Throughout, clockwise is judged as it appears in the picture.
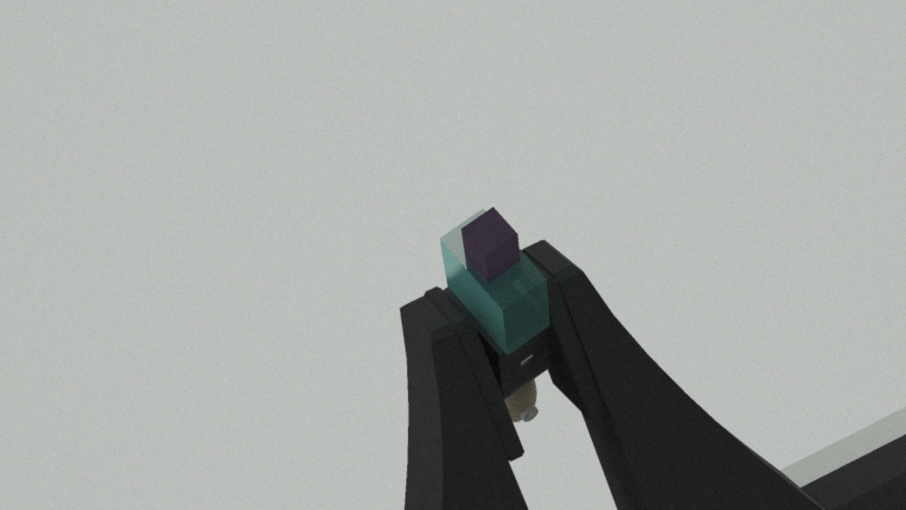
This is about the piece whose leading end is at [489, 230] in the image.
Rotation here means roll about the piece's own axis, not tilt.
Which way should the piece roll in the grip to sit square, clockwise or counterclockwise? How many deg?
clockwise, 10.4°
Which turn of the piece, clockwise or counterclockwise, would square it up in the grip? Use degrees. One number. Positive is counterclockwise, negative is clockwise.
-10.4
